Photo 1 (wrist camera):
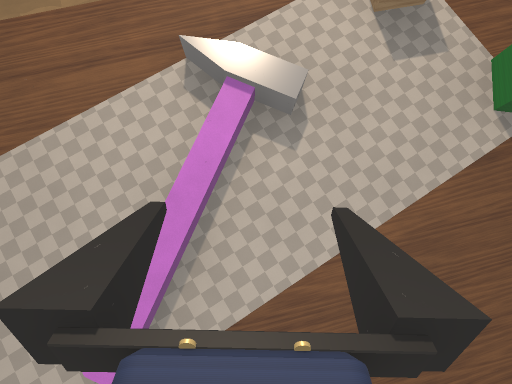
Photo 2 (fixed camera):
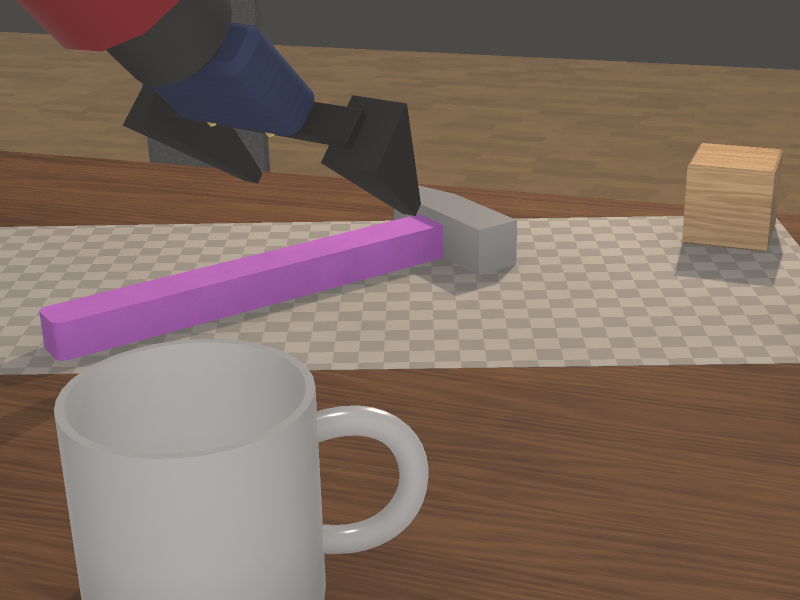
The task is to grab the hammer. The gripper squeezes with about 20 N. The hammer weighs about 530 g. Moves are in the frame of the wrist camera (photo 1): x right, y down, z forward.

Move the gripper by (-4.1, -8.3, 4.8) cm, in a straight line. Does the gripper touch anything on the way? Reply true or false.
false

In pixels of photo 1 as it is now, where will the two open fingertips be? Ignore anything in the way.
(131, 86) and (257, 91)

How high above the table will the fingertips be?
3.5 cm

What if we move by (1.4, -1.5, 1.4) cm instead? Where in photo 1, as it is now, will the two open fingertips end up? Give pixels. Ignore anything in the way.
(196, 179) and (348, 184)

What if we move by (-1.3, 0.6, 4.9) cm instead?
(170, 210) and (296, 214)

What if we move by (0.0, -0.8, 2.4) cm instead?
(178, 191) and (321, 195)

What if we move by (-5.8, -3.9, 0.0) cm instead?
(59, 133) and (226, 139)
